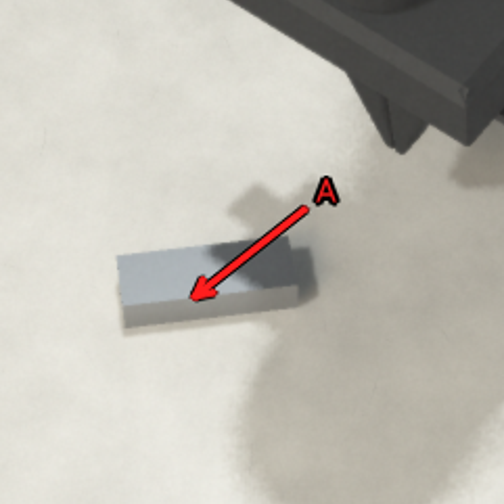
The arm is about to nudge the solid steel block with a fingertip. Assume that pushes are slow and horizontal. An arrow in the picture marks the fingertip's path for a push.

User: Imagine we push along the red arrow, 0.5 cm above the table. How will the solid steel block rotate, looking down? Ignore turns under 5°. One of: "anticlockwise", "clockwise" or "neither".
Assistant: clockwise
